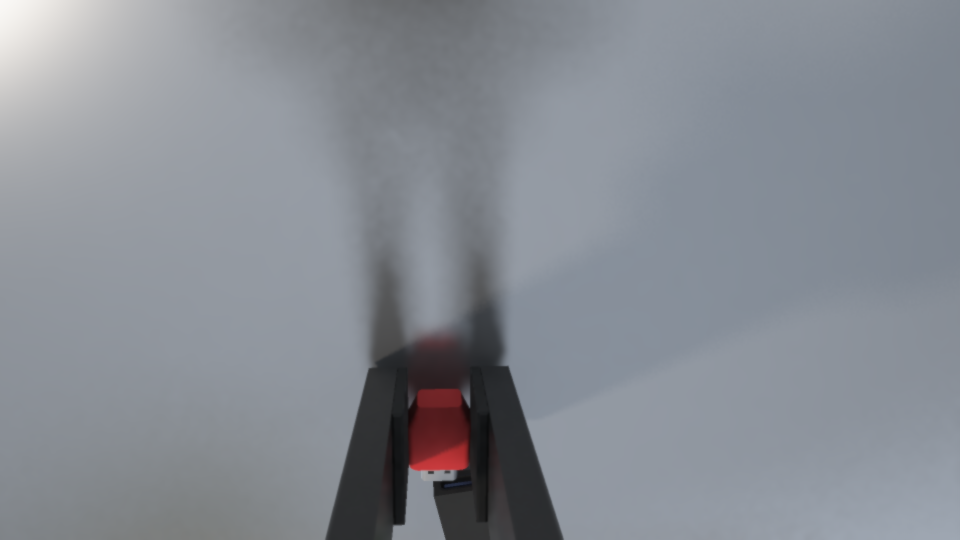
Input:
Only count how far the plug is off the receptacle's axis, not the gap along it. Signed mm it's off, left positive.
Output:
4 mm

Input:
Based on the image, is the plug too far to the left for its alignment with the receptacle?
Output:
Yes

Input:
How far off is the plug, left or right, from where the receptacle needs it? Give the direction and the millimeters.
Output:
4 mm left

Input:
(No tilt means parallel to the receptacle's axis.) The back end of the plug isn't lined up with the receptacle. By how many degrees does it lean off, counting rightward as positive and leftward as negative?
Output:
+9°

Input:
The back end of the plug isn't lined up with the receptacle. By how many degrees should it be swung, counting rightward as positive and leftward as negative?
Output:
-9°
